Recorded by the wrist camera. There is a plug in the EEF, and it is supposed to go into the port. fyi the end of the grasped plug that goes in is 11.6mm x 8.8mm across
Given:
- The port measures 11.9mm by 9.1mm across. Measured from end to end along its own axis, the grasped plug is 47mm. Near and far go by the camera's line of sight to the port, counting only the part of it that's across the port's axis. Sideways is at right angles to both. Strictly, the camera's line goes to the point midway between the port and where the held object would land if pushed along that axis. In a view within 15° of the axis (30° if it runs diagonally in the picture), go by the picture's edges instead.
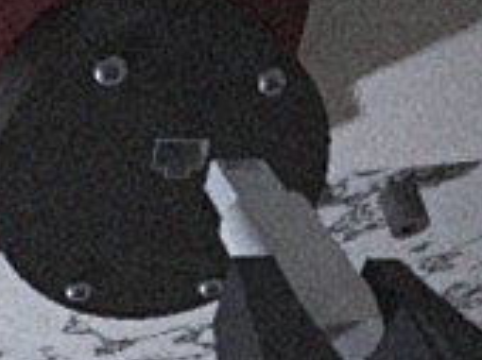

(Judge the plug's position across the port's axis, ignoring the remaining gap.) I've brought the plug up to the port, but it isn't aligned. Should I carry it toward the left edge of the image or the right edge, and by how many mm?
The left edge, 7.7 mm
